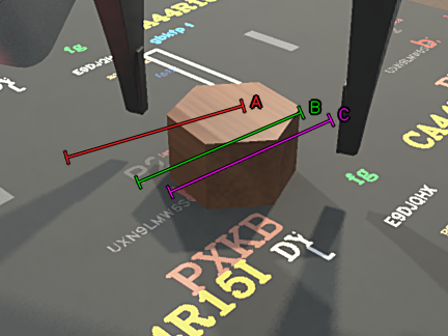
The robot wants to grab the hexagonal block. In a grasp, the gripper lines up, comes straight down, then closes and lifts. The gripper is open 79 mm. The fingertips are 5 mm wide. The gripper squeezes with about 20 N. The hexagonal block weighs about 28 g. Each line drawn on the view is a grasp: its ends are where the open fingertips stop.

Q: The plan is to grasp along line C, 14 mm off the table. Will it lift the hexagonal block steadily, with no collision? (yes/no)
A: yes
